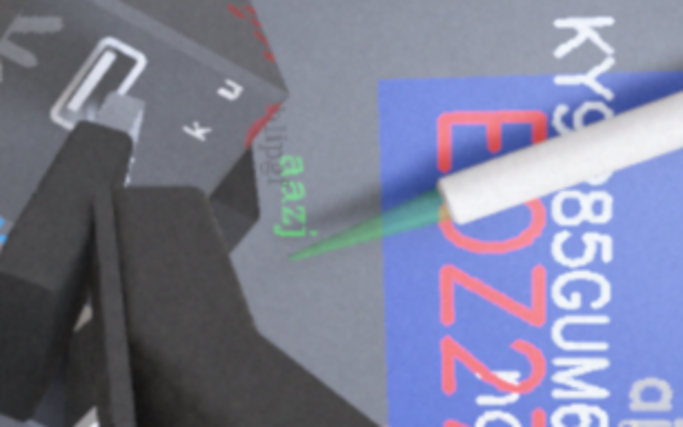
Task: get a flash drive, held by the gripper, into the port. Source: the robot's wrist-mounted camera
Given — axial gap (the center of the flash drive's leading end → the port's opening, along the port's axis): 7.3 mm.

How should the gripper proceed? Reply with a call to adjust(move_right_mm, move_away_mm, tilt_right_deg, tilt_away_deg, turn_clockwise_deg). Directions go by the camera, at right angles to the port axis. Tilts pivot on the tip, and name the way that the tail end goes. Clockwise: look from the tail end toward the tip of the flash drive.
adjust(-1.8, -3.1, 17, 9, 22)
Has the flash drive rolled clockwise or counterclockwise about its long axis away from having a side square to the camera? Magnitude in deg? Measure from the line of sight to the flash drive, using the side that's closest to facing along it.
Counterclockwise, 13°
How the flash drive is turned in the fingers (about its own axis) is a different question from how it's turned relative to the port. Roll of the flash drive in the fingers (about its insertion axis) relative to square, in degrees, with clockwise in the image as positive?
10°
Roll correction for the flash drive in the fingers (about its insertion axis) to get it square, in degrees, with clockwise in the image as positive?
-10°
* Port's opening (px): [97, 87]
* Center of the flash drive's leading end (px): [118, 138]
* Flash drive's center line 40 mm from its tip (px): [19, 328]
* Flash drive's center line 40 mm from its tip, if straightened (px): [155, 381]
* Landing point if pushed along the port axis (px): [113, 106]
